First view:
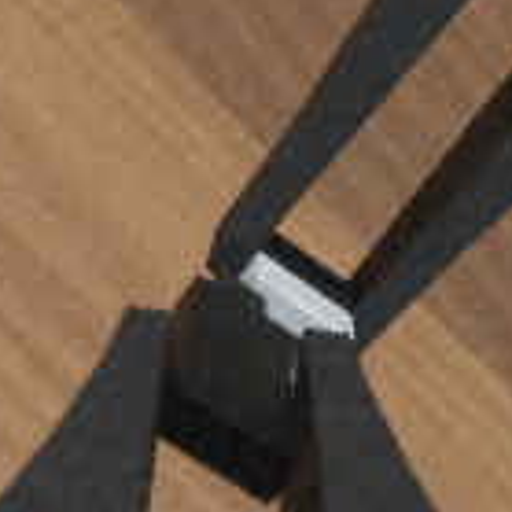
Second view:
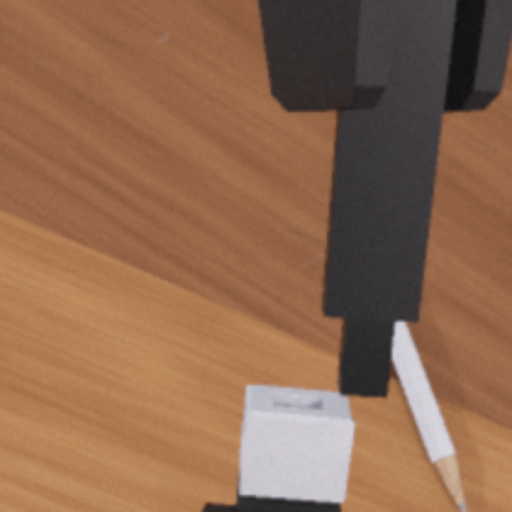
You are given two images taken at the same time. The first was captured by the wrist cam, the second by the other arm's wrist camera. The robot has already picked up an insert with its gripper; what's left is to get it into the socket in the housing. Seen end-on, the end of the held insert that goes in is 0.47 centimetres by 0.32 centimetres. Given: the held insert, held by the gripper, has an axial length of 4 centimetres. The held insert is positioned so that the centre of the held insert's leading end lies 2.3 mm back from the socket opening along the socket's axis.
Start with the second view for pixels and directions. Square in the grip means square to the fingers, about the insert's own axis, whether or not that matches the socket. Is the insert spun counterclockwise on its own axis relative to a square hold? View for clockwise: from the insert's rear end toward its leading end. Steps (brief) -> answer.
Across its leading end, its midline runs from [337, 390] to [385, 393]
Square in the fingers, that would run from [341, 394] to [381, 389]
So it's rolled about 27° clockwise
=> no
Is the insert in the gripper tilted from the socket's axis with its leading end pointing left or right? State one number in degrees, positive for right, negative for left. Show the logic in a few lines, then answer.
Leading end at [361, 392]
30 mm back along its center line: [394, 65]
If it were straight, that would be at [406, 67]
The difference has a component of 12.0 px left
At about 11.39 px/mm, that's 12.0 / 11.39 = 1.1 mm
Its rear end leans asin(1.1 / 30) = 2° that way, so its leading end points right
=> 2
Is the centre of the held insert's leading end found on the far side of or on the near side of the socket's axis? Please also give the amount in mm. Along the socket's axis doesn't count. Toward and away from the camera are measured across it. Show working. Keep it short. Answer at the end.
The second view: leading end at [361, 392], socket at [299, 401]
The first view: leading end at [232, 296], socket at [275, 346]
Let g be the gap along the axis, d the offset away from the second view's camera, and s the offset to the right in the second view
s ≈ 6.1 mm
In the second view it looks 1.6 mm out along the axis: 0.95 g + 0.32 d - 0.01 s = 1.6
In the first view it looks -4.0 mm out along the axis: 0.26 g + 0.77 d - 0.59 s = -4.0
Solving: g = 2.2 mm, d = -1.3 mm
=> 1.3 mm to the near side
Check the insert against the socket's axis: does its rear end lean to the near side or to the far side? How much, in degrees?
0 degrees
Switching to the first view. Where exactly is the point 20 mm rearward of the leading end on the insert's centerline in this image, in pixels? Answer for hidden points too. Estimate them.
[229, 362]
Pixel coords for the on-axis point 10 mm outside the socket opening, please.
[273, 378]
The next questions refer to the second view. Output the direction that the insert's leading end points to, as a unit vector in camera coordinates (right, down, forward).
[-0.08, 0.90, 0.43]
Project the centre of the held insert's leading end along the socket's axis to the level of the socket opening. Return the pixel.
[358, 413]
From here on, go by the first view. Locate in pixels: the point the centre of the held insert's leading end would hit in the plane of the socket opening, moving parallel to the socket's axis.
[234, 290]
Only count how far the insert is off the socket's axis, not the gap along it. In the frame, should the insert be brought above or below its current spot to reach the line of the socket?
Below
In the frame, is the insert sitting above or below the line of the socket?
Above
